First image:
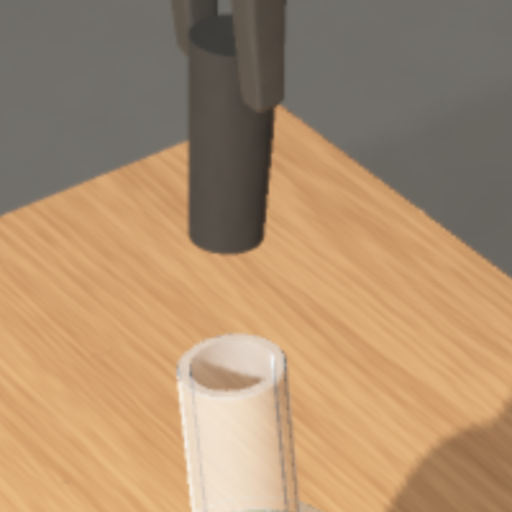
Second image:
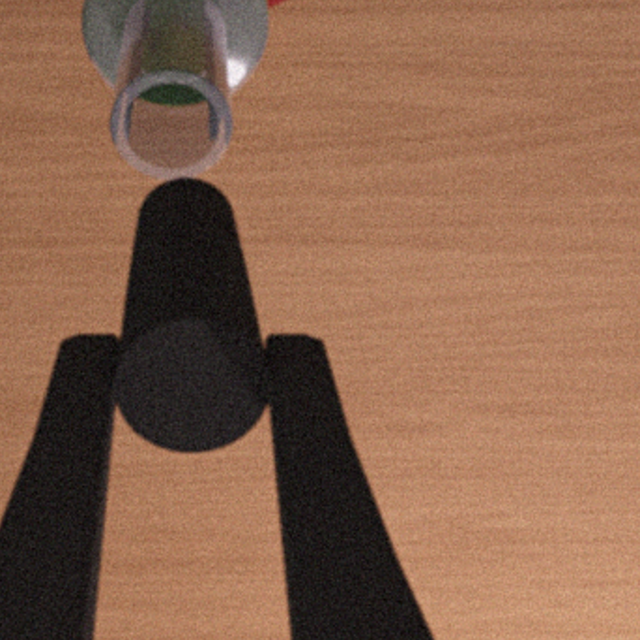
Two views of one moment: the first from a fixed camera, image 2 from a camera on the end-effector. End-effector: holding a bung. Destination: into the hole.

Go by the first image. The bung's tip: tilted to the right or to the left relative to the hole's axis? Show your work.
Tip at (226, 234)
30 mm back along its center line: (232, 88)
If it were straight, that would be at (212, 92)
The difference has a component of 20.6 px to the right
At about 5.73 px/mm, that's 20.6 / 5.73 = 3.6 mm
Its rear end leans asin(3.6 / 30) = 7° that way, so its tip points to the left
Answer: Left
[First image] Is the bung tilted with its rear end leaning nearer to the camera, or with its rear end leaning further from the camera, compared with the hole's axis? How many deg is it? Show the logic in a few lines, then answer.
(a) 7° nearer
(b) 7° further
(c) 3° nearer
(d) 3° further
If it were straight, the bung would be seen about 56° from end-on
It's seen about 59° from end-on
Its rear end leans 59 - 56 = 3° further from the camera, so its tip points nearer to the camera
Answer: d
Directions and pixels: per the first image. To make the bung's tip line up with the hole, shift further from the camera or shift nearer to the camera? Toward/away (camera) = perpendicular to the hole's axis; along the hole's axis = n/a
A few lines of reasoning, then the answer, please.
The first image: tip at (226, 234), hole at (231, 365)
The second image: tip at (185, 222), hole at (171, 126)
Let g be the gap along the axis, d the offset away from the first image's camera, and s the offset to the right in the first image
s ≈ 1.4 mm
In the first image it looks 23.2 mm out along the axis: 0.81 g + 0.59 d = 23.2
In the second image it looks 2.6 mm across the axis (right is positive): -0.91 d + 0.42 s = 2.6
Solving: g = 30.3 mm, d = -2.2 mm
Answer: Further
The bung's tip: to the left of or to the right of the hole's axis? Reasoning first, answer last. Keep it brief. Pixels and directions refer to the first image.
Tip at (226, 234), hole at (231, 365)
Gap along the axis ≈ 30.3 mm
Pushed straight in, it lands at (239, 371)
Its miss has a component of 7.4 px to the right
Scale that way ≈ 5.45 px/mm
Offset = 7.4 / 5.45 = 1.4 mm
Answer: Right
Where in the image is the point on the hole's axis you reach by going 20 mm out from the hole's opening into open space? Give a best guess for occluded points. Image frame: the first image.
(222, 275)
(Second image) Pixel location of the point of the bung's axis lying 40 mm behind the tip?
(192, 385)
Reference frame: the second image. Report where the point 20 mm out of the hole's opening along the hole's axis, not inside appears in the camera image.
(168, 187)
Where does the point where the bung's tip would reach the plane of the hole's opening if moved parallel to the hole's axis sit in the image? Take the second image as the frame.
(186, 125)
